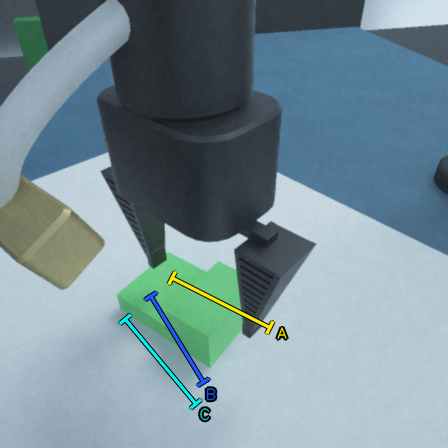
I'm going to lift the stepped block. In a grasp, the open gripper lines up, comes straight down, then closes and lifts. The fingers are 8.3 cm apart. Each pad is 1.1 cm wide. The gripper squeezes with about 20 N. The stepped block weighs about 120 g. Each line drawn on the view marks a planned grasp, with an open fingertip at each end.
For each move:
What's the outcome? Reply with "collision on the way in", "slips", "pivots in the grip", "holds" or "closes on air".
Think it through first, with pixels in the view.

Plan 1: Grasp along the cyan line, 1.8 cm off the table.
Open fingertips: [125, 319] and [195, 403]
Way in: clear.
Between the pads: nothing. They close 1.4 cm to the side of it.
Answer: closes on air
